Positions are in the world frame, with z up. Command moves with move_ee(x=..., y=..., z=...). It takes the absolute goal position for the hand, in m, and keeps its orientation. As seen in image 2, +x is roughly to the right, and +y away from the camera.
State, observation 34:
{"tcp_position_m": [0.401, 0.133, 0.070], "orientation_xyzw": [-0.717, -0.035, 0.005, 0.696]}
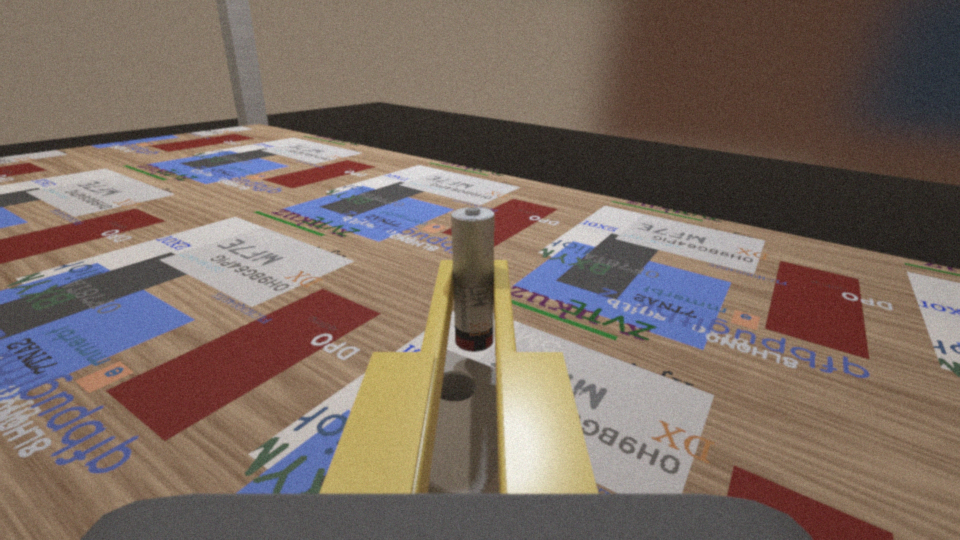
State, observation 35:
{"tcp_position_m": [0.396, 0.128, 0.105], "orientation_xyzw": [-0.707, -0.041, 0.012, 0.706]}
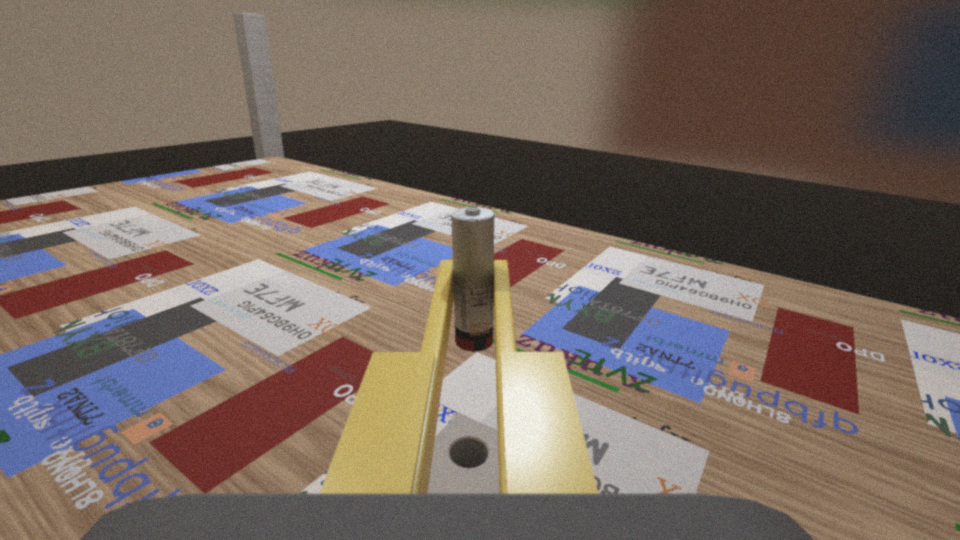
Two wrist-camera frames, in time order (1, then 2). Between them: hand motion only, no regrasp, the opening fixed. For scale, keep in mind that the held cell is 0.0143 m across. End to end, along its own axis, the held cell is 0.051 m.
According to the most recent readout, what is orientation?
[-0.707, -0.041, 0.012, 0.706]
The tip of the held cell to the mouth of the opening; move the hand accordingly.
move_ee(x=0.396, y=0.116, z=0.062)
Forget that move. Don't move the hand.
move_ee(x=0.396, y=0.128, z=0.105)
